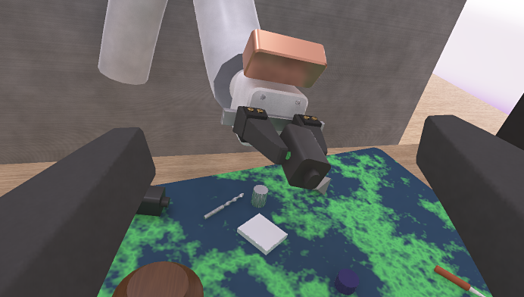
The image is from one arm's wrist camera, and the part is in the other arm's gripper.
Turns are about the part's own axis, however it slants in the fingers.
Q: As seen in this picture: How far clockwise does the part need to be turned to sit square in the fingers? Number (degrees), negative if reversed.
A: -9.7
